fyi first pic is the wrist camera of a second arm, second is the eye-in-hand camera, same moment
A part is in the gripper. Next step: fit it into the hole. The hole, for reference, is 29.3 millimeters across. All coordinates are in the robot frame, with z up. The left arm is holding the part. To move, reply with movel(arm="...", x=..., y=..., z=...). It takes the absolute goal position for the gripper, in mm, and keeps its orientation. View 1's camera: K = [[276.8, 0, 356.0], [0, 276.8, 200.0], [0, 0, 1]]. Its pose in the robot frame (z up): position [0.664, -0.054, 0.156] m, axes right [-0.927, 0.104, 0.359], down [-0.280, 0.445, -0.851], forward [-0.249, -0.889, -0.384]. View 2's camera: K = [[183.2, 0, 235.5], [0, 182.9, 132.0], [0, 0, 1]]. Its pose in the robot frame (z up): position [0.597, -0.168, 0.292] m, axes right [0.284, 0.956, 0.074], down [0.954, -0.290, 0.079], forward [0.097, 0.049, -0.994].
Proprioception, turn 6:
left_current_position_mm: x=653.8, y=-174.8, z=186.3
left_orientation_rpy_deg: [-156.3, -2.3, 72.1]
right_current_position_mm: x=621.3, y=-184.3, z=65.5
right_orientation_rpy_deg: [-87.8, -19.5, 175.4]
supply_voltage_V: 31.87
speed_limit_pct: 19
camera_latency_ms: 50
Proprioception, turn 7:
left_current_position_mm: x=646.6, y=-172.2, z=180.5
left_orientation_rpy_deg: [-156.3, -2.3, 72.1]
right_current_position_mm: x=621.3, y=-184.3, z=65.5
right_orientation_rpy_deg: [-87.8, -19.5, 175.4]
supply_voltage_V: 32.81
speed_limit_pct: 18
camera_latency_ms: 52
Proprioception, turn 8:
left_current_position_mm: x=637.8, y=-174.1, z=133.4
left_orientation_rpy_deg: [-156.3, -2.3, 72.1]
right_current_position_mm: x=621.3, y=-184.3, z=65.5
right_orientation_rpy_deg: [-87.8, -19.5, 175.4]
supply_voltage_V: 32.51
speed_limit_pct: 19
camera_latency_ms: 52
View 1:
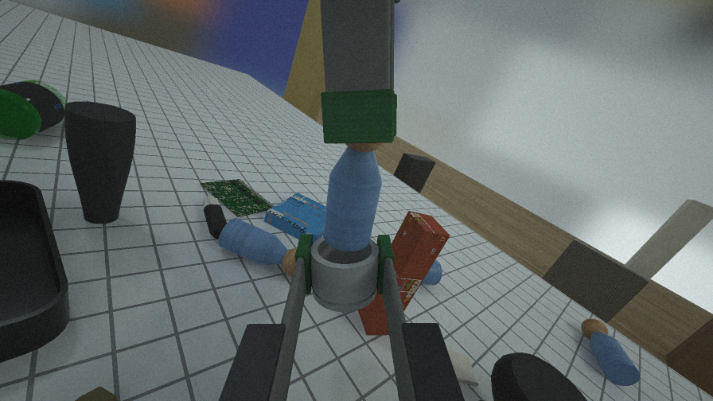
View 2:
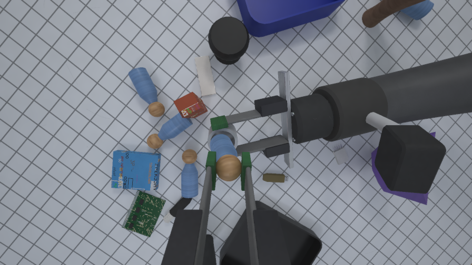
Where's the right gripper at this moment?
x=621.3, y=-184.3, z=65.5
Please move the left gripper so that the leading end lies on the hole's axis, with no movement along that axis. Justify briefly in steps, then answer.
Now at x=637.8, y=-174.1, z=133.4
Move by x=0.9, y=2.4, z=-0.1
x: 637.8 + 0.9 = 638.7
y: -174.1 + 2.4 = -171.7
z: 133.4 - 0.1 = 133.3
So: movel(arm="left", x=638.7, y=-171.7, z=133.3)
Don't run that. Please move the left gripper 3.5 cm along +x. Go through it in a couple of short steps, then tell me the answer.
Now at x=637.8, y=-174.1, z=133.4
Move by x=35.0, y=0.0, z=0.0
x: 637.8 + 35.0 = 672.8
y: -174.1 + 0.0 = -174.1
z: 133.4 + 0.0 = 133.4
So: movel(arm="left", x=672.8, y=-174.1, z=133.4)
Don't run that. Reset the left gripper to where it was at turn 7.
movel(arm="left", x=646.6, y=-172.2, z=180.5)
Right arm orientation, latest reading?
[-87.8, -19.5, 175.4]
